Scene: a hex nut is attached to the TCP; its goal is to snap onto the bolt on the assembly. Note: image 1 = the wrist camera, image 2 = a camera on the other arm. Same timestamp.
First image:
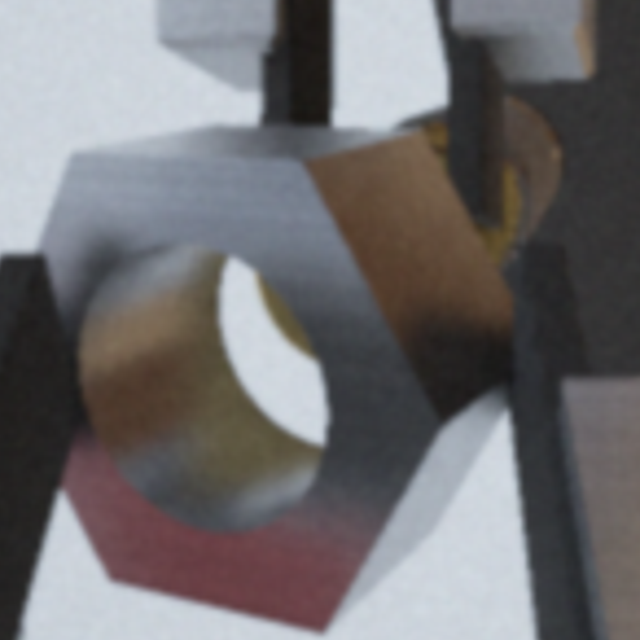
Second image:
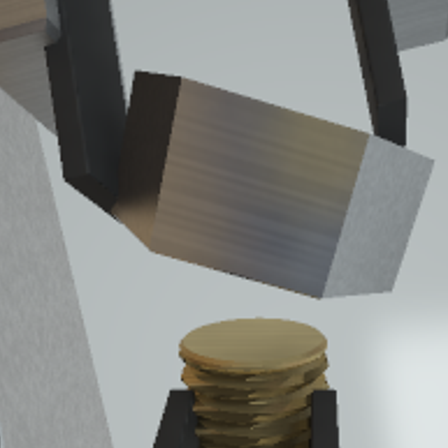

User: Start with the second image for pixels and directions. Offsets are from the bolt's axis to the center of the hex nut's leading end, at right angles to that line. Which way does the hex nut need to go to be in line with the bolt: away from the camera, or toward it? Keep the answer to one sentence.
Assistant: It needs to go toward the camera.

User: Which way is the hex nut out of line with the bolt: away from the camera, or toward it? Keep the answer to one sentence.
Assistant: It is out of line away from the camera.
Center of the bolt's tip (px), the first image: [355, 270]
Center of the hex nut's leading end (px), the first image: [325, 325]
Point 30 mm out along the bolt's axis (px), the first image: [266, 340]
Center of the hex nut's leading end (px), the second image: [253, 254]
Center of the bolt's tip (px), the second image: [253, 337]
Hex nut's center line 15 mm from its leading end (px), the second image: [277, 154]
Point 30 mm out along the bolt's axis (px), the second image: [246, 131]
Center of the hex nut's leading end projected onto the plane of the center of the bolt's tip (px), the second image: [255, 331]
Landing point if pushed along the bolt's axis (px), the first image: [356, 298]
